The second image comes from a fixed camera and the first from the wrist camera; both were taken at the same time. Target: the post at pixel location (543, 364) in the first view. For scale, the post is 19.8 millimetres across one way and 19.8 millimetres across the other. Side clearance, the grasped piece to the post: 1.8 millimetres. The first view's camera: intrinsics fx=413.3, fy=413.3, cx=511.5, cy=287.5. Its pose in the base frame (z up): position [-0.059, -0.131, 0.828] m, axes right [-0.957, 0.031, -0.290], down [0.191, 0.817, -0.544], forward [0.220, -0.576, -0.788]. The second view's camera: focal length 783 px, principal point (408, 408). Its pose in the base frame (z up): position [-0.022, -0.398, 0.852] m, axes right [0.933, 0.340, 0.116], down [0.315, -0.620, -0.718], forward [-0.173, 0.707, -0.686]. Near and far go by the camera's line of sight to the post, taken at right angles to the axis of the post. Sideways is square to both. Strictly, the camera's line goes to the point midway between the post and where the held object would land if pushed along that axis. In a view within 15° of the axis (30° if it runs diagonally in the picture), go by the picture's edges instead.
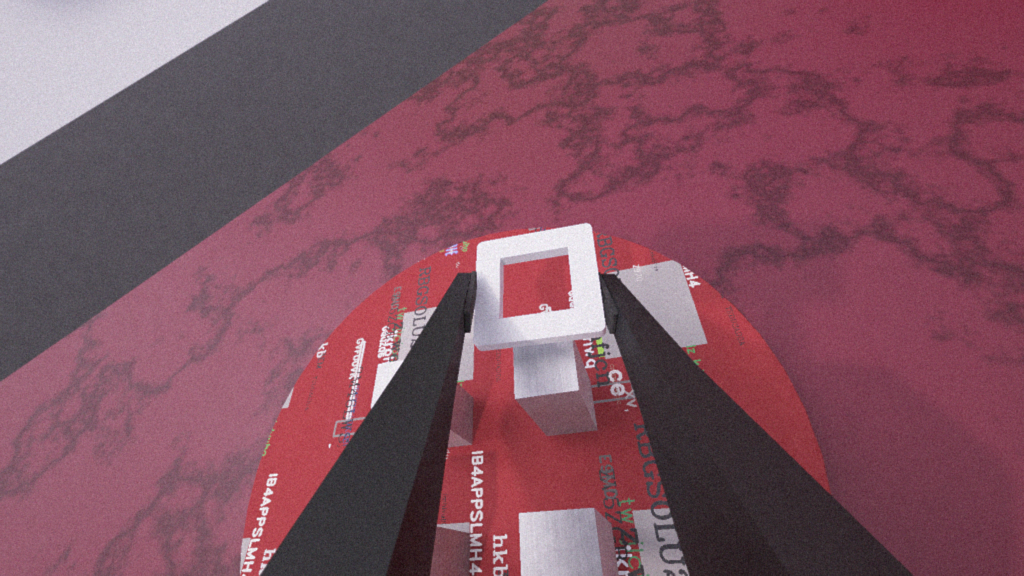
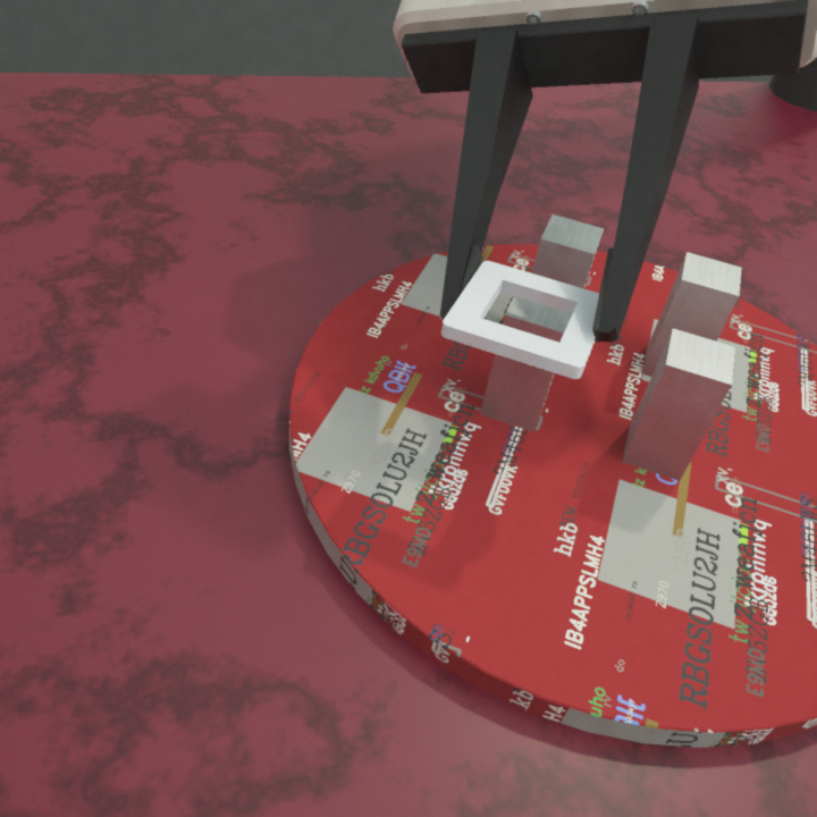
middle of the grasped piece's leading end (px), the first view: (537, 288)
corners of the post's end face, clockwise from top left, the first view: (512, 341), (571, 331), (578, 390), (514, 398)
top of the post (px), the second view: (542, 307)
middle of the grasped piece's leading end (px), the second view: (526, 322)
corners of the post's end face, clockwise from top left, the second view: (520, 282), (578, 300), (566, 333), (505, 314)
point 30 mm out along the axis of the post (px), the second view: (566, 224)
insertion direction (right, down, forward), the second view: [-0.12, 0.72, 0.69]
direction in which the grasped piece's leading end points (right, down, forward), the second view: [-0.11, 0.75, 0.65]
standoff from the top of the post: 0.90 cm
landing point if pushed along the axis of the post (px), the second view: (520, 345)
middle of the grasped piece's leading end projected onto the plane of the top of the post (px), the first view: (543, 302)

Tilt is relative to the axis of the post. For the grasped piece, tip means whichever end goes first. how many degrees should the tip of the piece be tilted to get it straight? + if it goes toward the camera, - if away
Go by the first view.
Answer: +3°

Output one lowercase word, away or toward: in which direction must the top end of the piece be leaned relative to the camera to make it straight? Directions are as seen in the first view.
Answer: away

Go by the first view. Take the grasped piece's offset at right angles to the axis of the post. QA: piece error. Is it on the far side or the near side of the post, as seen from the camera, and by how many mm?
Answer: Far side, 21.1 mm

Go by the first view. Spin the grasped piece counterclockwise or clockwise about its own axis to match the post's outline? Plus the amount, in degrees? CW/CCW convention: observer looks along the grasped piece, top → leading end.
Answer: counterclockwise, 2 degrees

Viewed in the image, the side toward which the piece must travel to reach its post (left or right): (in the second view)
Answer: Right

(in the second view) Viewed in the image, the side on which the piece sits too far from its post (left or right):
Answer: Left
